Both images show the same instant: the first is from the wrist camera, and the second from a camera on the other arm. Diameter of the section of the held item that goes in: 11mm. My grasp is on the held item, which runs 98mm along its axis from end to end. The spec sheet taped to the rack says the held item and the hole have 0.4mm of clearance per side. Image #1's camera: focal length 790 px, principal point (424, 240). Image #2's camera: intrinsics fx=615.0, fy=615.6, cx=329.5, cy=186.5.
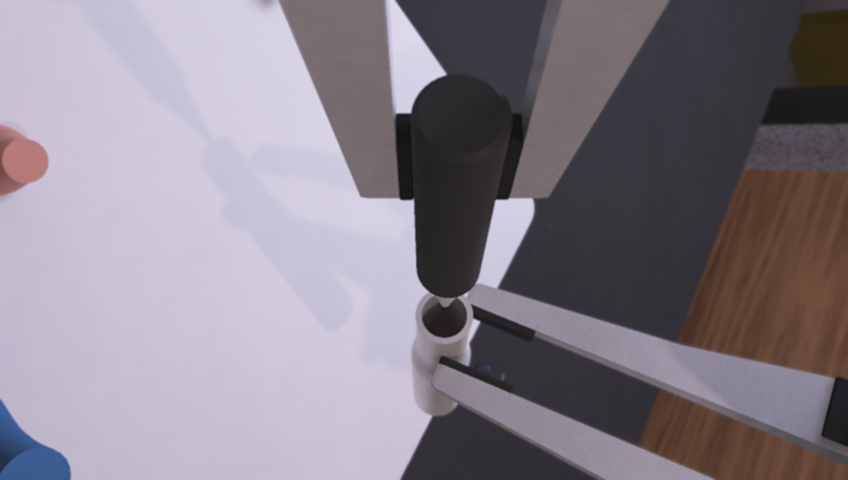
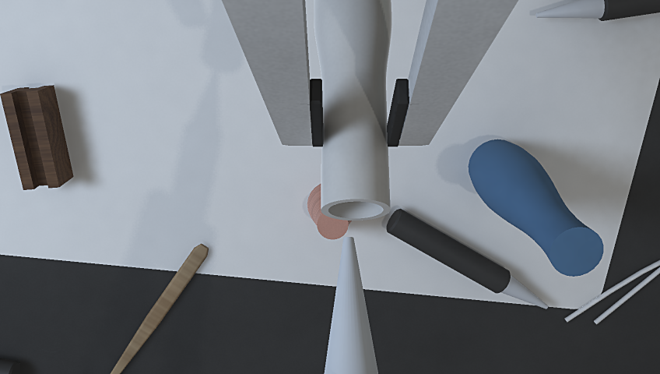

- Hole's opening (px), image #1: (444, 315)
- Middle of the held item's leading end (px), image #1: (445, 302)
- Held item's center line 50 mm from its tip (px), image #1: (451, 235)
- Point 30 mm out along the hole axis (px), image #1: (447, 281)
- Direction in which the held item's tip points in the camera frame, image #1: [0.00, 0.34, 0.94]
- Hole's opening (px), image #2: (355, 210)
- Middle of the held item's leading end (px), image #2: (348, 238)
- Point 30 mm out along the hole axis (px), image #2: (357, 353)
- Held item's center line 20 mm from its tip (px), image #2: (350, 333)
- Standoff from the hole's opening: 0.006 m
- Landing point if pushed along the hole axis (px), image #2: (348, 211)
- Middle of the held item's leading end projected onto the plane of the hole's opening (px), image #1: (444, 309)
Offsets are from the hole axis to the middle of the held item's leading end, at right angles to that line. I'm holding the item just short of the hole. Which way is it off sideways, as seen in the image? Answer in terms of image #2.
Left.
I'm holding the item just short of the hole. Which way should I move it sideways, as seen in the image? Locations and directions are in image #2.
Right.
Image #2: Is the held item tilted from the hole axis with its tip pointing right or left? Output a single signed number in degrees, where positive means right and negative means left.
-0.5
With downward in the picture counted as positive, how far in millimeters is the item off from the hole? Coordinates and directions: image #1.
-2 mm
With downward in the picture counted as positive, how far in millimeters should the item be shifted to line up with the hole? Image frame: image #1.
+2 mm
